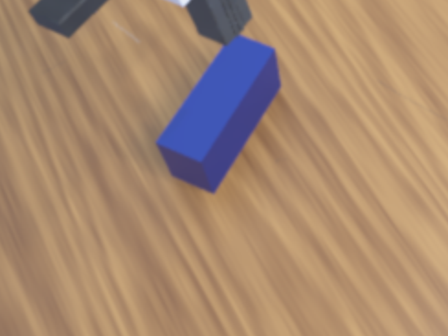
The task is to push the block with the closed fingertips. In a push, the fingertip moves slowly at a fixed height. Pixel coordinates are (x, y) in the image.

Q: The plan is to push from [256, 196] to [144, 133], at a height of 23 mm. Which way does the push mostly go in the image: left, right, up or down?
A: left

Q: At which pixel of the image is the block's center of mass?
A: [223, 112]

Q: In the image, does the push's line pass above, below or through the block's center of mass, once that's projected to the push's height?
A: Below it

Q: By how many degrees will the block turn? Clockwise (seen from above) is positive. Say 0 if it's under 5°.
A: 53
